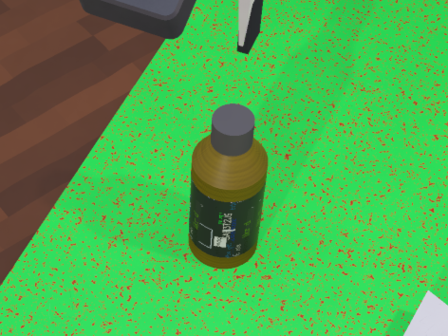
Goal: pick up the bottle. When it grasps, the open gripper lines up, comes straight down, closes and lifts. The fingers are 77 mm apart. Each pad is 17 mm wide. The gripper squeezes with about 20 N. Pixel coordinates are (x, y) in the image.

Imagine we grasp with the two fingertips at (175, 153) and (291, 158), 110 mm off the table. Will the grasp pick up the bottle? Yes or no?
Yes
